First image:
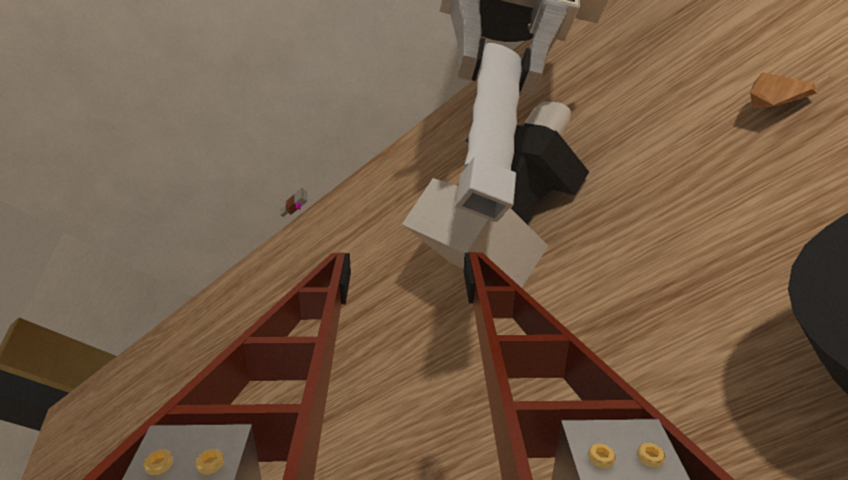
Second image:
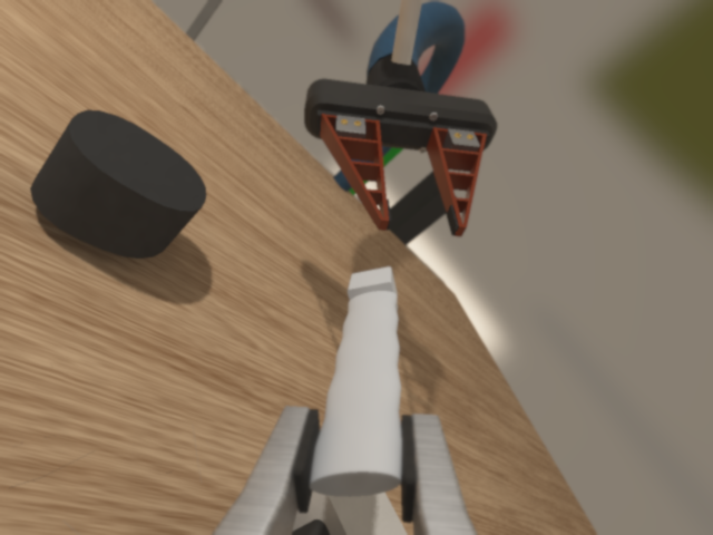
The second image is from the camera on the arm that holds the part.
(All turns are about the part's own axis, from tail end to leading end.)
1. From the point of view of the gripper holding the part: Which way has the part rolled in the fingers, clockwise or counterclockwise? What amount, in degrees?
Counterclockwise, 13.4°
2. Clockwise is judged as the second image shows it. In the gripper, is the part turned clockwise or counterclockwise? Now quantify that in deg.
Counterclockwise, 13.4°
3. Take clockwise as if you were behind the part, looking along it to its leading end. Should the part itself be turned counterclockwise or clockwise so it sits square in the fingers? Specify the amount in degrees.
Clockwise, 13.4°
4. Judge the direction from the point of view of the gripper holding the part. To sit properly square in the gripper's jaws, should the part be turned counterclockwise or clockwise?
Clockwise
